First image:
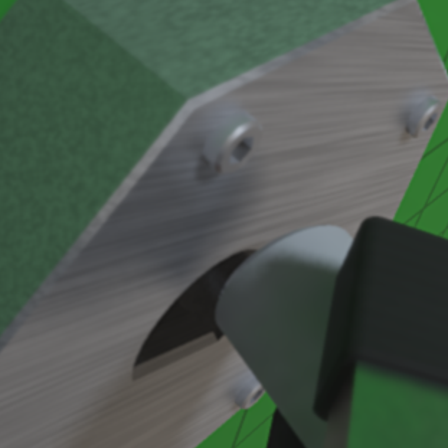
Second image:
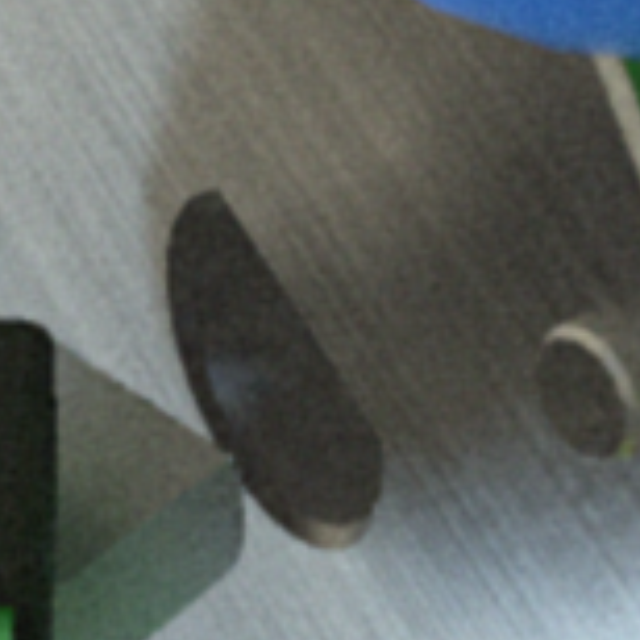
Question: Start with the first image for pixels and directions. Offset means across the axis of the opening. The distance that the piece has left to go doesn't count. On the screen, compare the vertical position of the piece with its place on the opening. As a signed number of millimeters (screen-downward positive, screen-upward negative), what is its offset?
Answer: -9.3 mm
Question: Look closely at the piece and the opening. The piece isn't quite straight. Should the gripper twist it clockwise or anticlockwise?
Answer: clockwise
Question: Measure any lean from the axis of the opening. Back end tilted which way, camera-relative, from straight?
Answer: Toward the camera.
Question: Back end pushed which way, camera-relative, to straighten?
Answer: Away from the camera.
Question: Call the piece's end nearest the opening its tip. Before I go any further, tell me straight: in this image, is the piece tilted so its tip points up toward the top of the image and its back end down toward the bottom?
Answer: Yes
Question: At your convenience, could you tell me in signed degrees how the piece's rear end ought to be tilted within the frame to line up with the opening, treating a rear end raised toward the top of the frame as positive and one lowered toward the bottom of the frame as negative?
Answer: +13°
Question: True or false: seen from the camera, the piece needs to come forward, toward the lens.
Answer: False
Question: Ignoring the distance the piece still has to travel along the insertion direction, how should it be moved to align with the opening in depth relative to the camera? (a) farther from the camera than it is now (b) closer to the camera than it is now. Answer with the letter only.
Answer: a
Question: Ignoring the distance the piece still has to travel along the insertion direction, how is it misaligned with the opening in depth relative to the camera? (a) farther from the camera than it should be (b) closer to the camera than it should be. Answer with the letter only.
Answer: b
